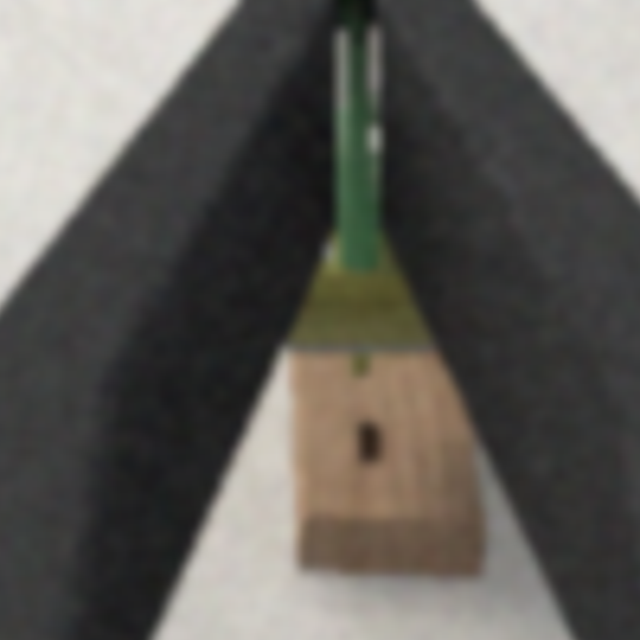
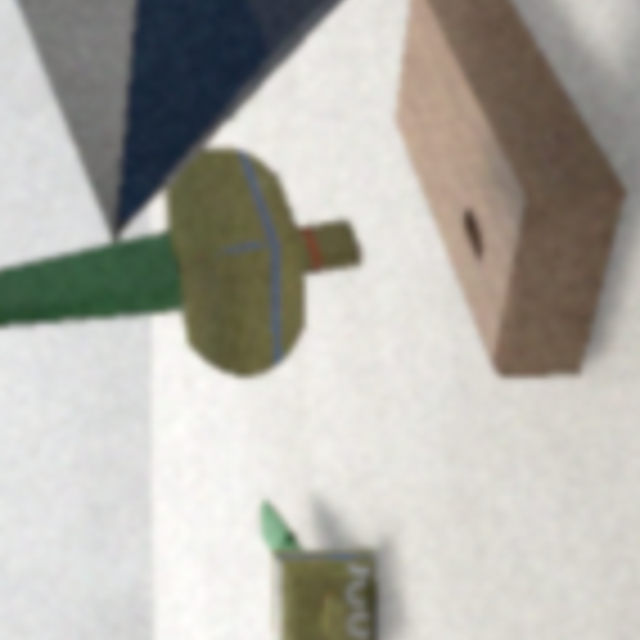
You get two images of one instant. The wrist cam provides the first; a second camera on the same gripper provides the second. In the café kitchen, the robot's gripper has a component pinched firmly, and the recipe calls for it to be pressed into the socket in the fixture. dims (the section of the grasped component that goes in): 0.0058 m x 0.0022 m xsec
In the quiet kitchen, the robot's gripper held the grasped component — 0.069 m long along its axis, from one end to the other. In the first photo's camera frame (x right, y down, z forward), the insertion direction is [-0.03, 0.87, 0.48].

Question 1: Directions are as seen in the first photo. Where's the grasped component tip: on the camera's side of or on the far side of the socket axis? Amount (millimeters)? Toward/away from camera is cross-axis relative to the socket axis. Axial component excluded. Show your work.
The first photo: tip at (360, 358), socket at (370, 442)
The second photo: tip at (355, 242), socket at (473, 233)
Let g be the gap along the axis, d the offset away from the first photo's camera, and s the offset to the right in the first photo
s ≈ -1.7 mm
In the first photo it looks 7.7 mm out along the axis: 0.73 g + 0.68 d = 7.7
In the second photo it looks 9.4 mm out along the axis: 0.97 g + 0.19 d - 0.17 s = 9.4
Solving: g = 9.1 mm, d = 1.6 mm
Answer: far side, 1.6 mm
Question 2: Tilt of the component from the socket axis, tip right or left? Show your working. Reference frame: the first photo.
Tip at (360, 358)
30 mm back along its center line: (357, 112)
If it were straight, that would be at (384, 97)
The difference has a component of 25.2 px left
At about 11.38 px/mm, that's 25.2 / 11.38 = 2.2 mm
Its back end leans asin(2.2 / 30) = 4° that way, so its tip points right
Answer: right
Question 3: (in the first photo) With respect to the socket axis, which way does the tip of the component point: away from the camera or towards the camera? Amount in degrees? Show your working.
Tip at (360, 358)
30 mm back along its center line: (357, 112)
If it were straight, that would be at (384, 97)
The difference has a component of 15.5 px towards the camera
At about 6.27 px/mm, that's 15.5 / 6.27 = 2.5 mm
Its back end leans asin(2.5 / 30) = 5° that way, so its tip points away from the camera
Answer: away, 5 degrees
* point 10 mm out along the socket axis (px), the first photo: (378, 363)
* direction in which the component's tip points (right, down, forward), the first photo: [0.05, 0.84, 0.55]
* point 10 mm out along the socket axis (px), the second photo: (349, 239)
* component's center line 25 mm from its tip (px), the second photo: (67, 287)
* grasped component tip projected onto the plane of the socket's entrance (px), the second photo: (466, 236)
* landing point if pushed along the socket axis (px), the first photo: (353, 429)
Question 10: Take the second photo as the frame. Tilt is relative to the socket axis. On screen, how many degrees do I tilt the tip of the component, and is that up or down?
6°, down
